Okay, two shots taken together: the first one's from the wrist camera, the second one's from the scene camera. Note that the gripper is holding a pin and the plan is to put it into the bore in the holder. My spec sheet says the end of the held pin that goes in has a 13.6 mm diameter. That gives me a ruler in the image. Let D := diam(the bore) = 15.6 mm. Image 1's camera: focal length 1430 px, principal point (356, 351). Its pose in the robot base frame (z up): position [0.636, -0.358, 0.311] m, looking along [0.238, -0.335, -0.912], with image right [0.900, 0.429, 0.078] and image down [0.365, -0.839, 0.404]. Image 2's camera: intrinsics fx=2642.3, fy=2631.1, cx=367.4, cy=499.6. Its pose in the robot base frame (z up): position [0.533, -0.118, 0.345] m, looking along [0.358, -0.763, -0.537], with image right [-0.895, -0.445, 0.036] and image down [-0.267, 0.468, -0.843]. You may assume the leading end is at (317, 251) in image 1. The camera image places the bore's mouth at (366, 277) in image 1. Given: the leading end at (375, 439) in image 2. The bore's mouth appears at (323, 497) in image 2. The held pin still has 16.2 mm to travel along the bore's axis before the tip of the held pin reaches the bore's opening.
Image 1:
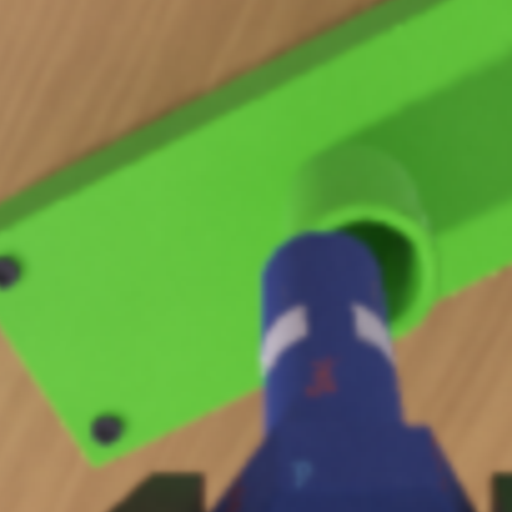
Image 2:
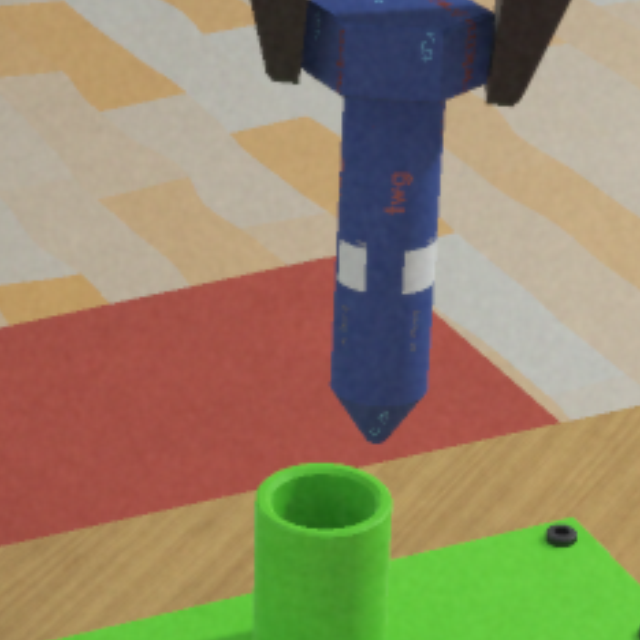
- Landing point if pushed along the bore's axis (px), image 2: (371, 535)
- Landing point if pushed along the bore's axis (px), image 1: (310, 209)
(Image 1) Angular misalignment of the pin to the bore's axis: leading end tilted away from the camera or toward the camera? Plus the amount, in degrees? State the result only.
Toward, 6°
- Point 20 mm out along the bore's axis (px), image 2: (327, 380)
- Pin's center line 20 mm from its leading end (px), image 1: (325, 335)
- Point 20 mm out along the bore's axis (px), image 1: (380, 337)
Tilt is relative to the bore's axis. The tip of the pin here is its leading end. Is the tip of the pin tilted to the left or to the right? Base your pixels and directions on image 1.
The tip is tilted to the right.
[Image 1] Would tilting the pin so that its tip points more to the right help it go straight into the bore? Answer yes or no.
no
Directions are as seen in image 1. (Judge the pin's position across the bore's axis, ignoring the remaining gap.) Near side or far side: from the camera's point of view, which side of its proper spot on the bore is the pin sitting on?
Near side
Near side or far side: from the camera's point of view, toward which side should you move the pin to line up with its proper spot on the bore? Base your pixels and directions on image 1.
Far side
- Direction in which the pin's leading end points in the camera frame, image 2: [-0.05, 0.90, 0.44]
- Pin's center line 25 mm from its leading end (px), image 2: (384, 274)
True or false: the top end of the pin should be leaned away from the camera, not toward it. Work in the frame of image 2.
False
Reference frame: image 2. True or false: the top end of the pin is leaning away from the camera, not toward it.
True
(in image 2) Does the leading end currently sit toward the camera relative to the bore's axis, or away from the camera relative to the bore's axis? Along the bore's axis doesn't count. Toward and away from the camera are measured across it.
Toward
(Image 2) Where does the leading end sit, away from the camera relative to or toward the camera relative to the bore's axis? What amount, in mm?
Toward, 9.6 mm
